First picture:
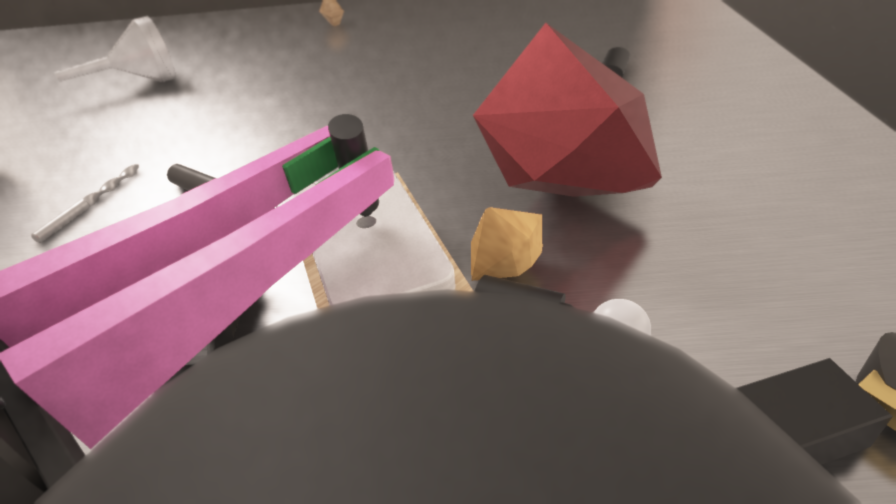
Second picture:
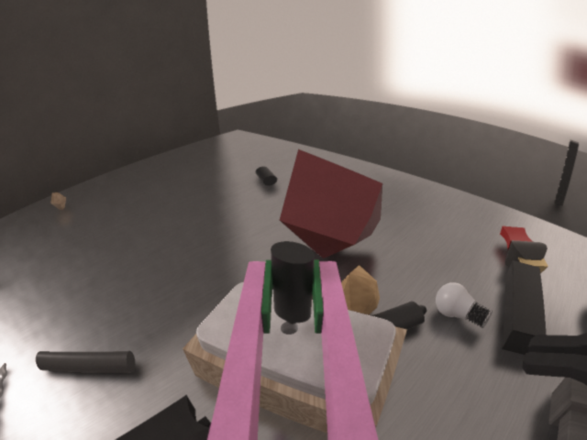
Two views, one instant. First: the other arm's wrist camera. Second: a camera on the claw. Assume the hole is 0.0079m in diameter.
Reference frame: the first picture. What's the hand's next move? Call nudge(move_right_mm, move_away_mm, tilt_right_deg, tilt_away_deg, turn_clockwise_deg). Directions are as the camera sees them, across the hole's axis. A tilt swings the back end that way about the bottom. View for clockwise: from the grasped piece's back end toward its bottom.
nudge(-0.7, 1.4, 1, 5, 0)
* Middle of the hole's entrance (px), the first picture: [366, 222]
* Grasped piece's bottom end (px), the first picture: [366, 212]
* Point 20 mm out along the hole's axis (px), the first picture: [356, 177]
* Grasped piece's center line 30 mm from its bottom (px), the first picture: [350, 145]
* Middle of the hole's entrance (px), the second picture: [289, 327]
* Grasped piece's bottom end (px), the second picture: [292, 319]
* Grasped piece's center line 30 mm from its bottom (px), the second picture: [292, 267]
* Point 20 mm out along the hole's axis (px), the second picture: [286, 294]
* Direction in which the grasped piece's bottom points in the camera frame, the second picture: [-0.01, 0.83, 0.56]
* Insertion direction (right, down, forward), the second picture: [0.05, 0.86, 0.51]
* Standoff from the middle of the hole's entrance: 0.5 cm
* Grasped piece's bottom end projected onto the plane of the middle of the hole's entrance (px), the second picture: [293, 328]
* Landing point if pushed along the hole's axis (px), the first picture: [368, 223]
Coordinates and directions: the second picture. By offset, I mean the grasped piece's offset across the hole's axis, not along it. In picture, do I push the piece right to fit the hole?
No
